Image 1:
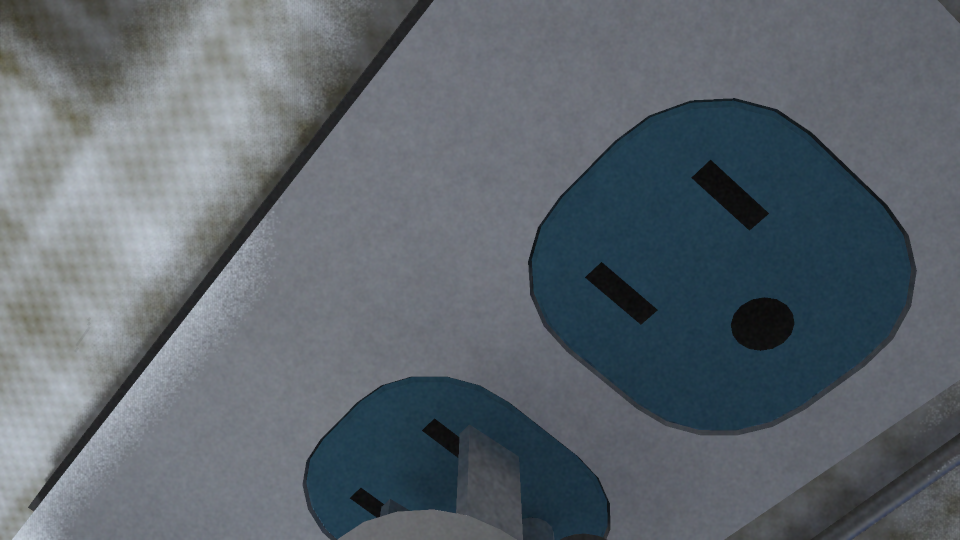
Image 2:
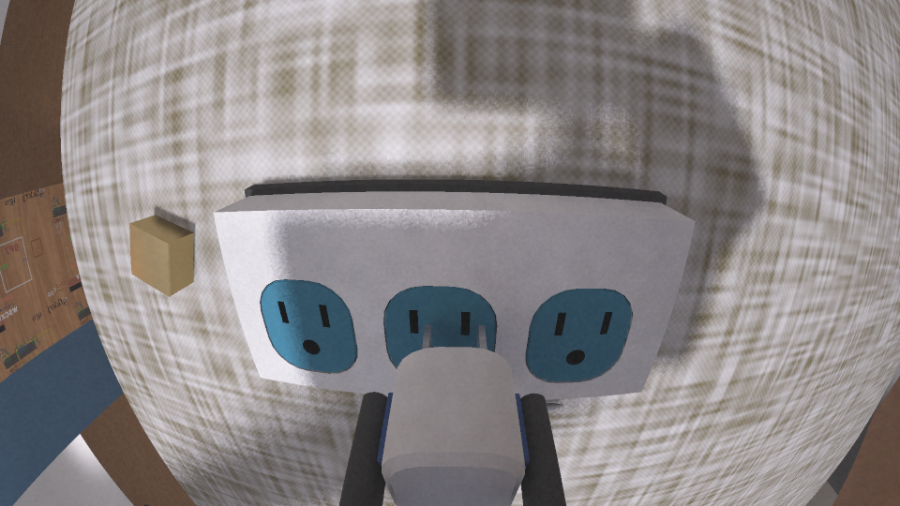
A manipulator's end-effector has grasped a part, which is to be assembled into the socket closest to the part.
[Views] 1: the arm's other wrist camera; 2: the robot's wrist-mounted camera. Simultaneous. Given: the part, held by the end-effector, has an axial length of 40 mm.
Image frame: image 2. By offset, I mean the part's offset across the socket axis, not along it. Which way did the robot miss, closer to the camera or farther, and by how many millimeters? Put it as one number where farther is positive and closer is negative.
+1.4 mm

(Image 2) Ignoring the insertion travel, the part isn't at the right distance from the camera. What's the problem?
It's too far from the camera.

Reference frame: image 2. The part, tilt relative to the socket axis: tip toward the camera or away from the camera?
toward

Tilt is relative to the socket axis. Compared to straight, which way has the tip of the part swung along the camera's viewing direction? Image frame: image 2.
Toward the camera

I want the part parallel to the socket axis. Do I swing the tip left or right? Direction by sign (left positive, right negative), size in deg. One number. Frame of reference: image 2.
-3

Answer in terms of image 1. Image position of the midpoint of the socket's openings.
[453, 506]

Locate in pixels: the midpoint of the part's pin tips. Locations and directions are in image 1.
[487, 503]

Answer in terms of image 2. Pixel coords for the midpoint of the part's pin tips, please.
[454, 348]

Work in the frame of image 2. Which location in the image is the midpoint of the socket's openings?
[439, 339]

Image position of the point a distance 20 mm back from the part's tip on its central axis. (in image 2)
[453, 413]

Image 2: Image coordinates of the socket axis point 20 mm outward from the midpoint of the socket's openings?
[432, 396]

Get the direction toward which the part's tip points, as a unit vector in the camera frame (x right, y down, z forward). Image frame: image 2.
[0.01, -0.49, 0.87]

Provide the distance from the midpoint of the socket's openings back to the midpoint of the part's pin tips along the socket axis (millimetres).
1.1

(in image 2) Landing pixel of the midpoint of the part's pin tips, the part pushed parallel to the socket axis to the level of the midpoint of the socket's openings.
[454, 345]

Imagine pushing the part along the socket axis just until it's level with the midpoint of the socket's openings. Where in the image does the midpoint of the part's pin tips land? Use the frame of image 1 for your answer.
[489, 496]
